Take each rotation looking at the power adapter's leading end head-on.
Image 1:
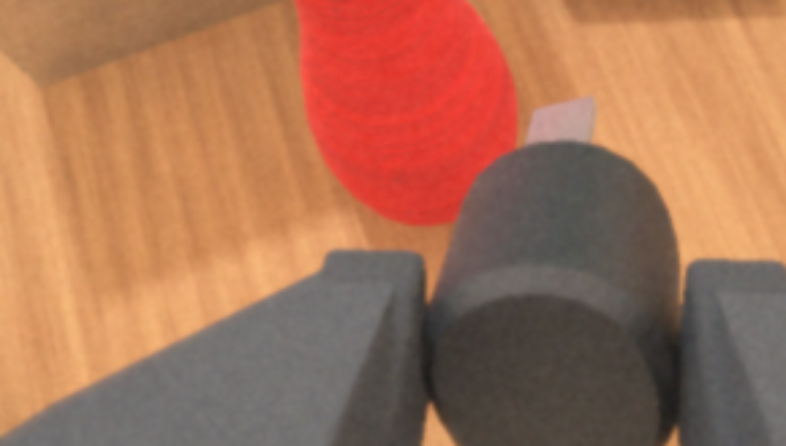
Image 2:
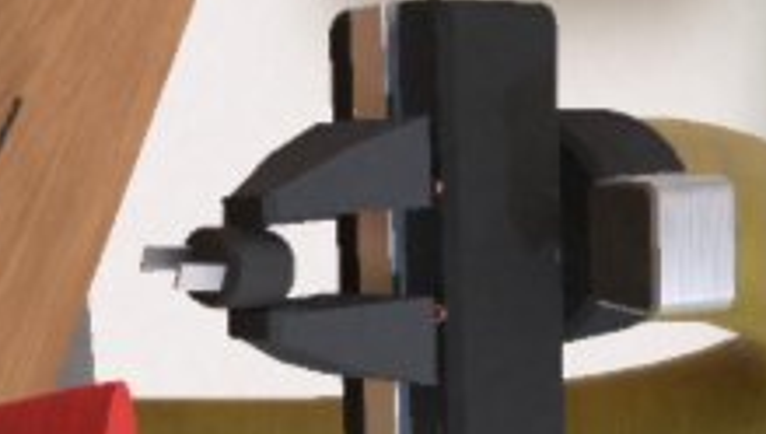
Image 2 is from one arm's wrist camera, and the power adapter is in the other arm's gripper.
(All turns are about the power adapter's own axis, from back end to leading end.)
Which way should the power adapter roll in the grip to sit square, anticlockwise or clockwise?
anticlockwise
